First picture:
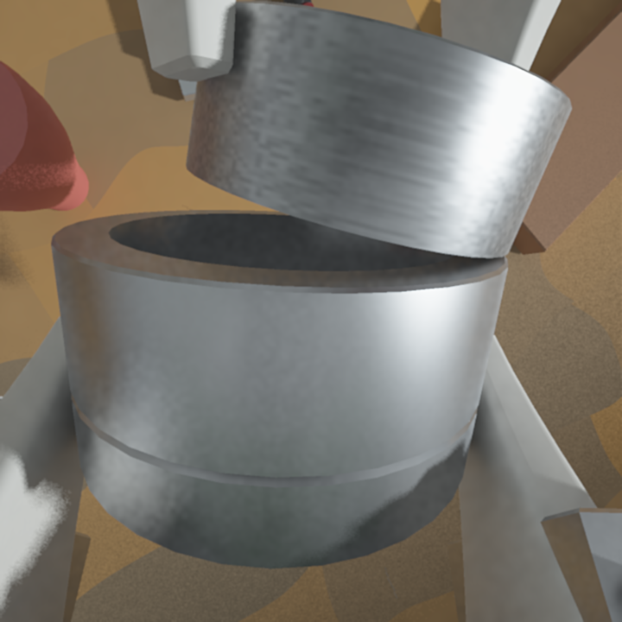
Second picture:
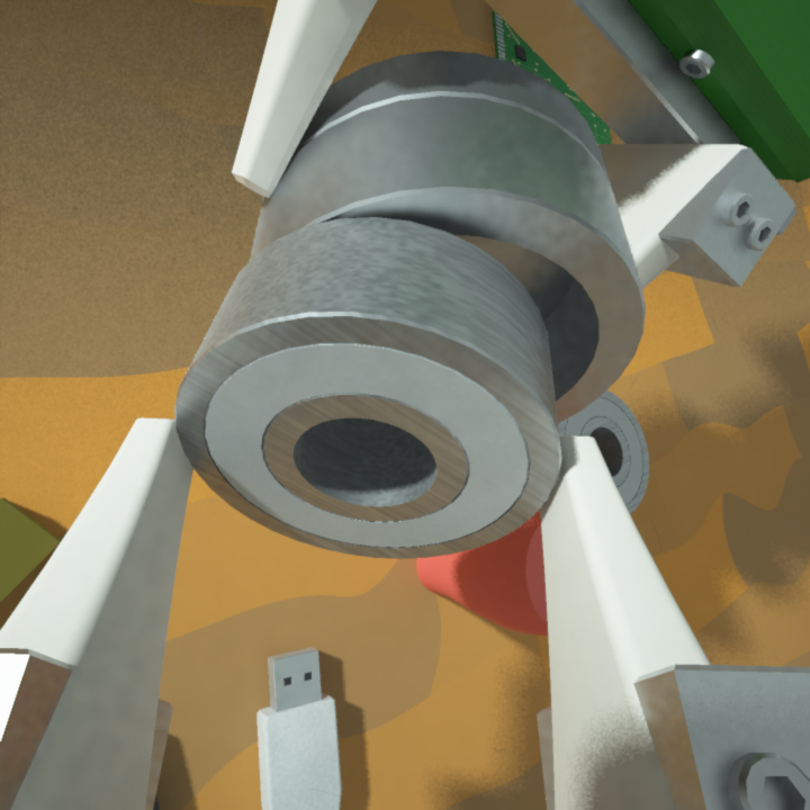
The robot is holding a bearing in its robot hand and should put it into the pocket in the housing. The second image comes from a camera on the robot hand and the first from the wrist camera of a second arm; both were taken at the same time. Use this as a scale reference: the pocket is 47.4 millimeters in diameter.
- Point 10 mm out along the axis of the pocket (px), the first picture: (289, 159)
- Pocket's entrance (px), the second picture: (437, 358)

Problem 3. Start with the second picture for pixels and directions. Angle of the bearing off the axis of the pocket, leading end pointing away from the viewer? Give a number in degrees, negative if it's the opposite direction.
10

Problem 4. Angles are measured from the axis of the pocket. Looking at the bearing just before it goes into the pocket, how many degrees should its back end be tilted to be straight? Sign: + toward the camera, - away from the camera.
-10°
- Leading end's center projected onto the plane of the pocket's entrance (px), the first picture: (344, 233)

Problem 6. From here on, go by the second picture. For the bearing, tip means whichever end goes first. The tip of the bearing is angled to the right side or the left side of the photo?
It is angled to the right side.
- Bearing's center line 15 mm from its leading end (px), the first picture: (378, 90)
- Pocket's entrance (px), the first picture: (286, 232)

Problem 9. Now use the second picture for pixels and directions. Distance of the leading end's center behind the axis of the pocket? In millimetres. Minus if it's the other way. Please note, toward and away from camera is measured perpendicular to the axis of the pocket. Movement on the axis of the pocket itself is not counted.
-4.0

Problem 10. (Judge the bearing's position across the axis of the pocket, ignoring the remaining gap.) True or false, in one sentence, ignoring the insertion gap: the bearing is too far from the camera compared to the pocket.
False, it is not too far from the camera.
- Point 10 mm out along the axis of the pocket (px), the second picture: (439, 414)
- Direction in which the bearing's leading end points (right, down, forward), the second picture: [0.11, -0.73, 0.67]
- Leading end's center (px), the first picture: (347, 201)
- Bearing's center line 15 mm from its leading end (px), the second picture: (367, 449)
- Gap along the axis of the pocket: 4.7 mm
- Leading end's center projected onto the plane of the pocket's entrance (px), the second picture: (383, 342)
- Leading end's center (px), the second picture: (382, 368)
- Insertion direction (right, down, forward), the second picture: [0.01, -0.84, 0.54]

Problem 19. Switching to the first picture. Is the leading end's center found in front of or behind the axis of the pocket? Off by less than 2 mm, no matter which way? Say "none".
Behind
